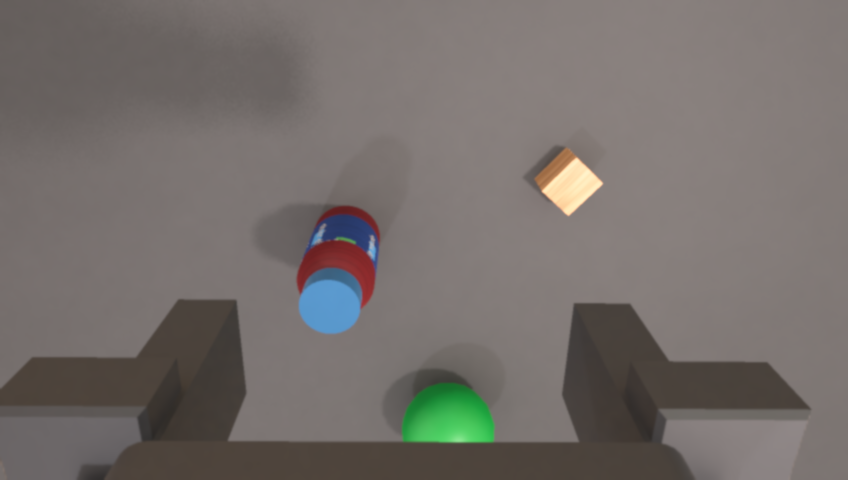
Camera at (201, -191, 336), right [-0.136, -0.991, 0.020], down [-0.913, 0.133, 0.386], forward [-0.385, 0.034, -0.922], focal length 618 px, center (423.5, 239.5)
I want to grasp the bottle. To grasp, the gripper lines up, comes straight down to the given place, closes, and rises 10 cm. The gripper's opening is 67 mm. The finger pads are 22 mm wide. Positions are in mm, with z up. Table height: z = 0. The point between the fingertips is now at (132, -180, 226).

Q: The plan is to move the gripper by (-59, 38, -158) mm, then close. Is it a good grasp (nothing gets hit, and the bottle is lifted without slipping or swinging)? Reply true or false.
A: true

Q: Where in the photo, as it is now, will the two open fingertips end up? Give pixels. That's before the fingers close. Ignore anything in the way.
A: (277, 281) and (416, 283)

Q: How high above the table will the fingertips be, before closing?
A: 68 mm

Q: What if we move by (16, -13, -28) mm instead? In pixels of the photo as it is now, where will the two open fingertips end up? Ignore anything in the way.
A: (308, 218) and (589, 222)

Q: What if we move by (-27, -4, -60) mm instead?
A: (325, 313) and (539, 314)
